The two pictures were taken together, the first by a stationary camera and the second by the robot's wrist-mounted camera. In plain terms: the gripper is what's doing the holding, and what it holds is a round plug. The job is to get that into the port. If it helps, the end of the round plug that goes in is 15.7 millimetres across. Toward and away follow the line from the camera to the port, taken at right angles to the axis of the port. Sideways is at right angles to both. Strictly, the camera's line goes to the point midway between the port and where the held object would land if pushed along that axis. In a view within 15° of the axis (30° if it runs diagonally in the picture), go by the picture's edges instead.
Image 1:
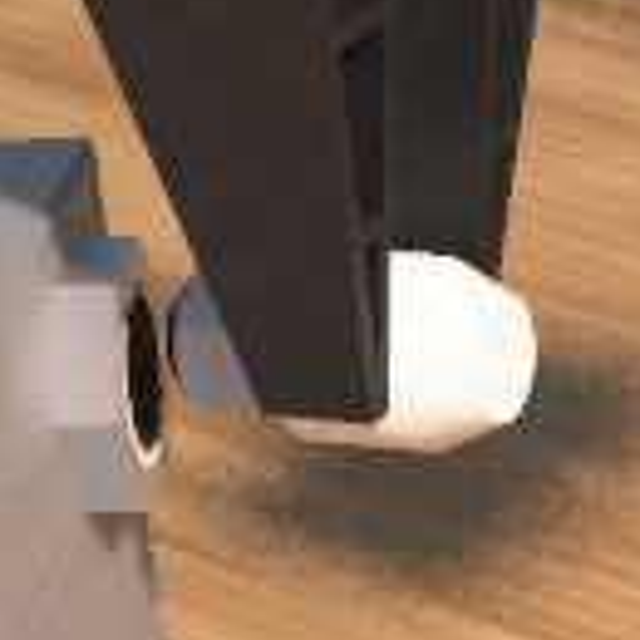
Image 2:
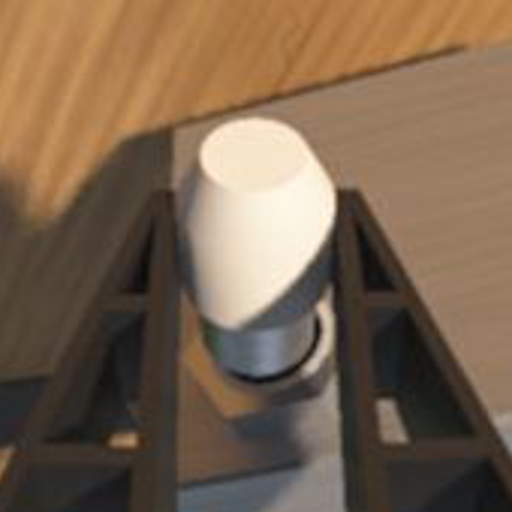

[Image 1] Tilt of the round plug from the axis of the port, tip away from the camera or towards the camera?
away
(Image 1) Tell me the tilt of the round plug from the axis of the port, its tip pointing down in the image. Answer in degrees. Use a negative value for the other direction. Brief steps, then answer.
Tip at [193, 332]
30 mm back along its center line: [459, 355]
If it were straight, that would be at [489, 319]
The difference has a component of 34.5 px down in the image
At about 10.12 px/mm, that's 34.5 / 10.12 = 3.4 mm
Its rear end leans asin(3.4 / 30) = 7° that way, so its tip points up in the image
Answer: -7
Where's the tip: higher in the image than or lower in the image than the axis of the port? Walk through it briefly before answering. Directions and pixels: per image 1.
Tip at [193, 332], port at [143, 373]
Gap along the axis ≈ 5.6 mm
Pushed straight in, it lands at [138, 335]
Its miss has a component of 38.1 px up in the image
Scale that way ≈ 9.97 px/mm
Offset = 38.1 / 9.97 = 3.8 mm
Answer: higher
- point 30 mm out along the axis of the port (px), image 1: [437, 360]
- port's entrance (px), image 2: [270, 339]
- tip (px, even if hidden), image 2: [256, 339]
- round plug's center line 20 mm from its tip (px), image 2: [255, 242]
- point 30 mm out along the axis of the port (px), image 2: [193, 203]
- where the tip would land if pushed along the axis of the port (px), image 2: [270, 361]
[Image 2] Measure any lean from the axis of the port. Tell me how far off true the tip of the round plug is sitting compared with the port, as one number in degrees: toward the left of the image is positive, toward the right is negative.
18°
